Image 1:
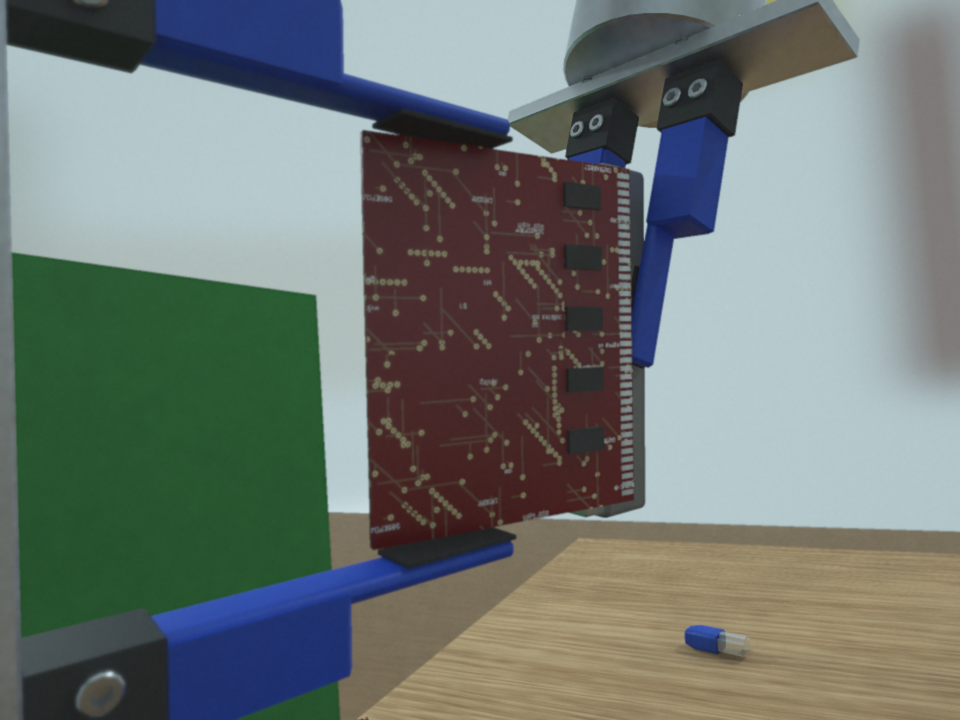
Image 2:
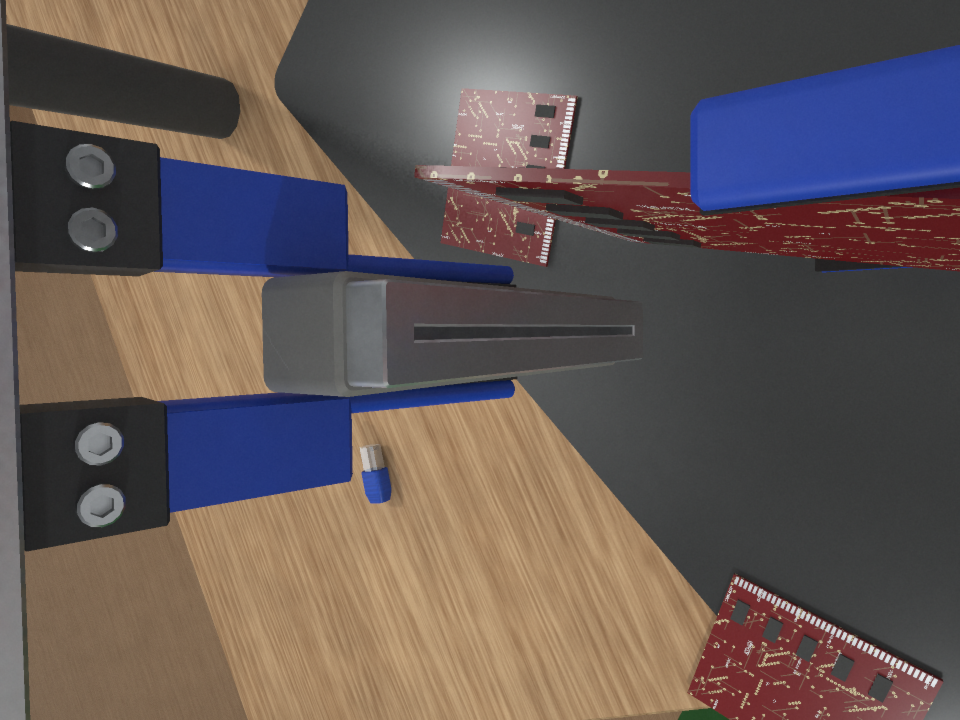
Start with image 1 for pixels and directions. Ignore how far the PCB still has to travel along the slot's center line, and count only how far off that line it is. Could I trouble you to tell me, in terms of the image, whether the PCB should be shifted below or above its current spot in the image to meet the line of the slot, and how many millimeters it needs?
Below, 1.4 mm
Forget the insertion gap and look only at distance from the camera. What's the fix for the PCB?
Move it away from the camera.
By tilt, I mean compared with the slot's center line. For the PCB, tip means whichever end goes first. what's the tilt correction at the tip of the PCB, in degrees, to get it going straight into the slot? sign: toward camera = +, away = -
-10°
